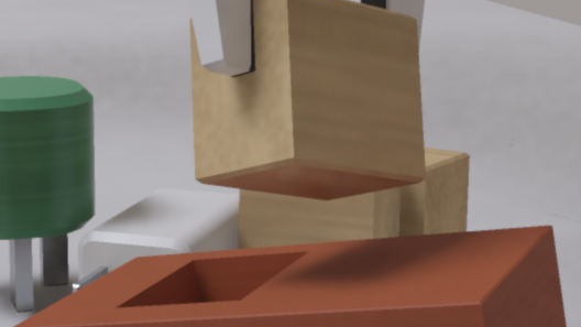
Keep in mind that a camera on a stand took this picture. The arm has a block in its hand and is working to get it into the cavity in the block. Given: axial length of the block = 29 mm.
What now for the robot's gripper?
Swing the block's tail end 7.0 degrees left and 19.1 degrees closer to the camera, pivoting on its leading end. Twist it 20.7 degrees counterclockwise, as seen from its tail end. Shift the block 18.9 mm left and 9.6 mm farther from the camera. Then guide it straight in.
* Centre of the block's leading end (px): [311, 183]
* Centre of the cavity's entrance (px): [215, 278]
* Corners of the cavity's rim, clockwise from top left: [114, 308], [193, 259], [309, 251], [240, 300]
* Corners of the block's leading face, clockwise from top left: [201, 183], [293, 163], [419, 183], [327, 200]
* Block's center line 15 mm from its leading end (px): [307, 96]
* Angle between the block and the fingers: 0.0 degrees
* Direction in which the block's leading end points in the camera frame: [0.02, 0.99, -0.17]
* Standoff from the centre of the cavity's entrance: 15.5 mm
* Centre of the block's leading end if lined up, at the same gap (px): [200, 192]
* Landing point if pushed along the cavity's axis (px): [325, 273]
